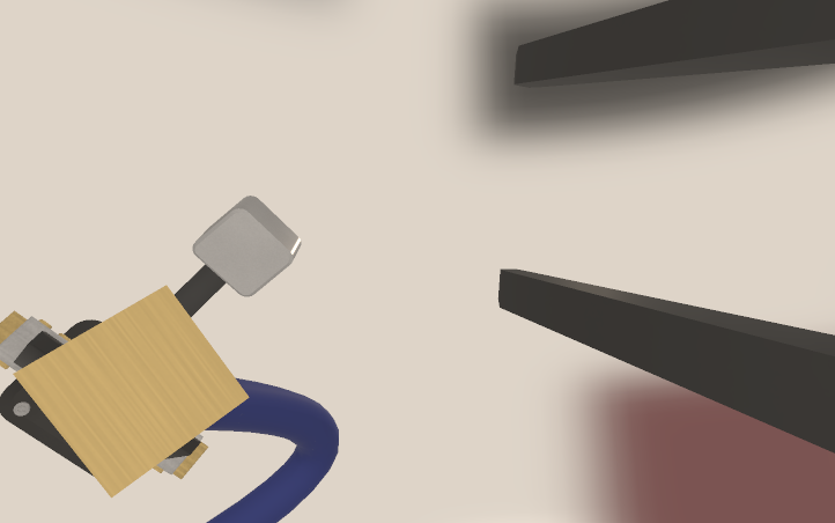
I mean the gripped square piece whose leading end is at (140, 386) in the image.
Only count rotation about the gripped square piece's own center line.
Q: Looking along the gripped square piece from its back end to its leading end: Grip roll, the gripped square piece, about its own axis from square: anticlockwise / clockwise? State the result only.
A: Anticlockwise
